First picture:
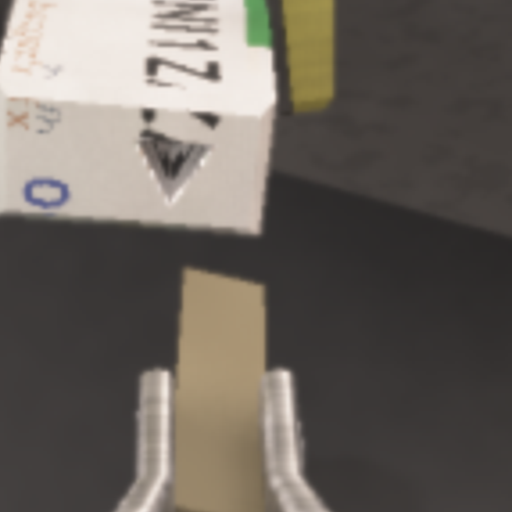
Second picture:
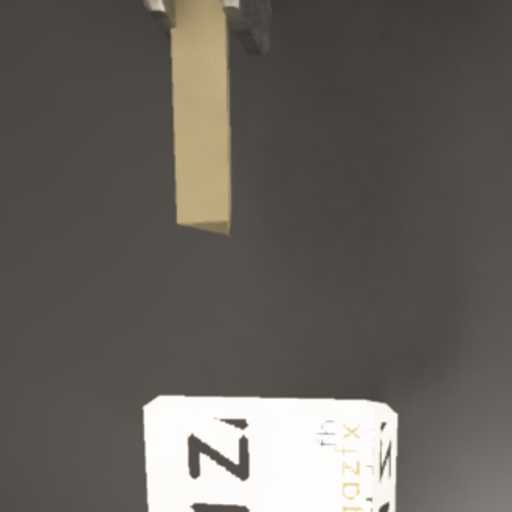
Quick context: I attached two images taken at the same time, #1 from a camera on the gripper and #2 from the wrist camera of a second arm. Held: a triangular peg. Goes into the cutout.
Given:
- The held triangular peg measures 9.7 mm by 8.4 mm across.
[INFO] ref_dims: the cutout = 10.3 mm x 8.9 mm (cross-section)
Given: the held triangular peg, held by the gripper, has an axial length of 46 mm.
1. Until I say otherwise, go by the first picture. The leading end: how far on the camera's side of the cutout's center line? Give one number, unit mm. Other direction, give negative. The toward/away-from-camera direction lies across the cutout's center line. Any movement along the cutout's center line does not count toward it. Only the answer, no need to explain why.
-3.5
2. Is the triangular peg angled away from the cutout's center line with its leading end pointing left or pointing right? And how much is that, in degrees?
right, 1°
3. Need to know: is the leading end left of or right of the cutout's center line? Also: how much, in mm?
right, 6.1 mm
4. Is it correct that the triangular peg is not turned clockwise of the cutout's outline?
No
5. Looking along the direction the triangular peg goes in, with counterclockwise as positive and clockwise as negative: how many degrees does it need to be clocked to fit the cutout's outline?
9°
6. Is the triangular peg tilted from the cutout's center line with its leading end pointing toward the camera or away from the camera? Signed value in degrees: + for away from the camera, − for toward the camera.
2
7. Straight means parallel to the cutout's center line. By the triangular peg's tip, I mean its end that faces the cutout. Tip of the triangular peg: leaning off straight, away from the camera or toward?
Away
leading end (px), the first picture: x=218, y=296
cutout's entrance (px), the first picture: x=172, y=164
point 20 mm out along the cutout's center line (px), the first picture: x=169, y=238
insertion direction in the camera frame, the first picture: [0.01, -0.60, 0.80]
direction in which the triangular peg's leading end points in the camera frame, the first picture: [0.03, -0.58, 0.81]
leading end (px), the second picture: x=212, y=227
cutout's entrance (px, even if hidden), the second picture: x=244, y=399
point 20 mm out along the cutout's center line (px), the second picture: x=242, y=271
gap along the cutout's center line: 27.5 mm
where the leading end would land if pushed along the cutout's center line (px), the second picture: x=217, y=399
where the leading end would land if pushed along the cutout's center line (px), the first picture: x=217, y=188
